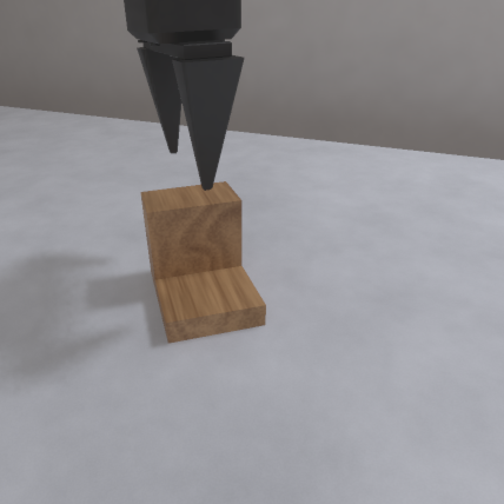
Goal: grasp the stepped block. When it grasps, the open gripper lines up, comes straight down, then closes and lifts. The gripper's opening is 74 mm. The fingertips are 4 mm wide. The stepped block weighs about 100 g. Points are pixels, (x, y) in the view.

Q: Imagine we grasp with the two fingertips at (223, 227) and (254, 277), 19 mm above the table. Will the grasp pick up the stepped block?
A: Yes.
